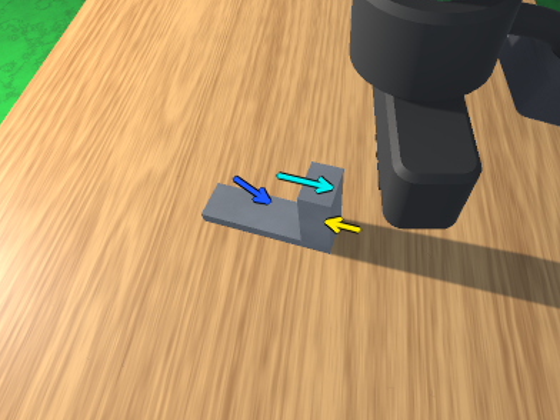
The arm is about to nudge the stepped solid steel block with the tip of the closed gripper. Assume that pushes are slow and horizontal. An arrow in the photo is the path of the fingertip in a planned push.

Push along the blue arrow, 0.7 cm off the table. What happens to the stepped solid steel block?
It slides, and turns counterclockwise by about 10° (seen from above).
